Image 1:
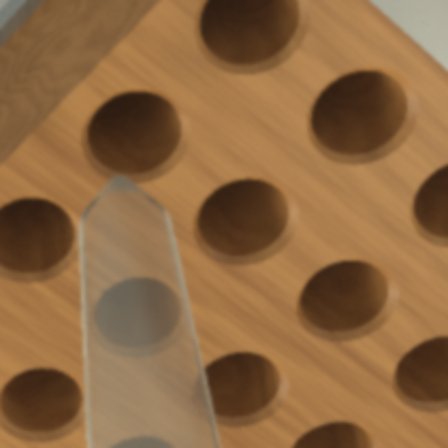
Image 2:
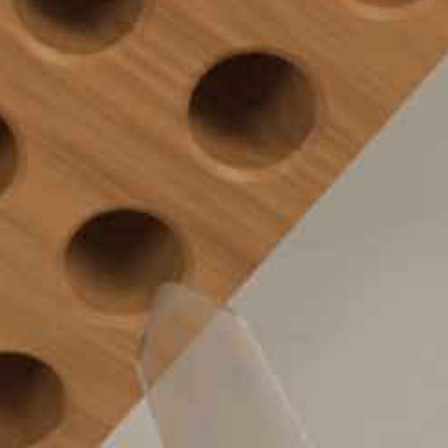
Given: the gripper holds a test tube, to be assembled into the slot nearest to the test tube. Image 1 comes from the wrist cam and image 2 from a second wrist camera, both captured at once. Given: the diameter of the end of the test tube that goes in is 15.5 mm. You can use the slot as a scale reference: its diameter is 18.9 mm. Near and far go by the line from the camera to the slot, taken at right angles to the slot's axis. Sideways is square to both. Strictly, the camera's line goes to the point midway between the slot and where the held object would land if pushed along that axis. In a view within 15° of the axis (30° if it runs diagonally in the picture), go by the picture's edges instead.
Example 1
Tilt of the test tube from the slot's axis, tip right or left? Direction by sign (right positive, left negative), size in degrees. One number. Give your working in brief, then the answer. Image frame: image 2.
Tip at [168, 294]
30 mm back along its center line: [231, 438]
If it were straight, that would be at [190, 443]
The difference has a component of 40.9 px right
At about 8.73 px/mm, that's 40.9 / 8.73 = 4.7 mm
Its tail end leans asin(4.7 / 30) = 9° that way, so its tip points left
Answer: -9

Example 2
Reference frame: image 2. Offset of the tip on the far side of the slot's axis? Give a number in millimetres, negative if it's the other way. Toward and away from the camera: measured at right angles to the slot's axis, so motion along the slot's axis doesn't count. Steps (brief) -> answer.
Image 2: tip at [168, 294], slot at [124, 268]
Image 1: tip at [119, 184], slot at [136, 136]
Let g be the gap along the axis, d the offset away from image 2's camera, and s the offset to the right in image 2
s ≈ 6.0 mm
In image 2 it looks 3.9 mm out along the axis: 0.53 g + 0.85 d - 0.03 s = 3.9
In image 1 it looks 6.6 mm out along the axis: 0.54 g - 0.77 d - 0.34 s = 6.6
Solving: g = 12.1 mm, d = -2.7 mm
Answer: -2.7
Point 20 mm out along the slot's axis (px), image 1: [164, 194]
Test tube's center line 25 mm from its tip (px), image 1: [130, 273]
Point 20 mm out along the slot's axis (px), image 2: [131, 349]
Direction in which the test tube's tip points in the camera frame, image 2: [-0.16, -0.30, 0.94]
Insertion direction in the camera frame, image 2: [0.00, -0.32, 0.95]
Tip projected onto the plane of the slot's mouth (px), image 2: [161, 248]
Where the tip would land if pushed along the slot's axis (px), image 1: [105, 150]

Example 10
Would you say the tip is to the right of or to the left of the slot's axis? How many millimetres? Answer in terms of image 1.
Left, 6.6 mm
